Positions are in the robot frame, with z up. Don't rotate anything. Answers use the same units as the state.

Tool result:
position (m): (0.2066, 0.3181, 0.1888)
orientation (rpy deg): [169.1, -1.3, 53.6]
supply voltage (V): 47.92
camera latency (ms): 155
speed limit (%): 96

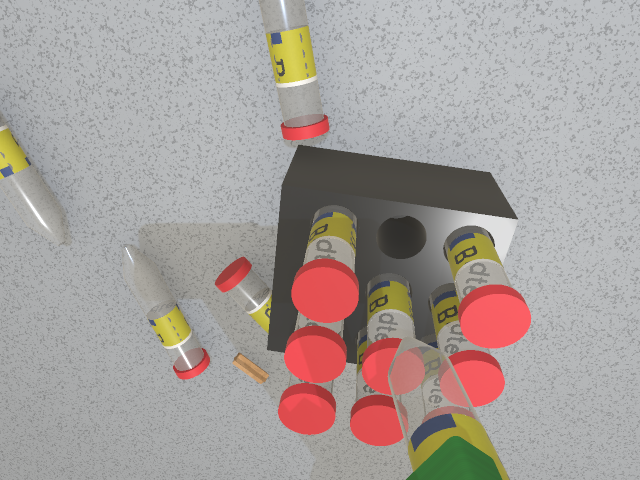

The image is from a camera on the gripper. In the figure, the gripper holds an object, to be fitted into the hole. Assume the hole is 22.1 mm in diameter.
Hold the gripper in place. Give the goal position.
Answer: (0.2066, 0.3181, 0.1888)
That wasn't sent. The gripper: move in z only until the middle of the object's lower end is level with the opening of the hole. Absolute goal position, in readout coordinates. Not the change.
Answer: (0.2066, 0.3181, 0.1246)
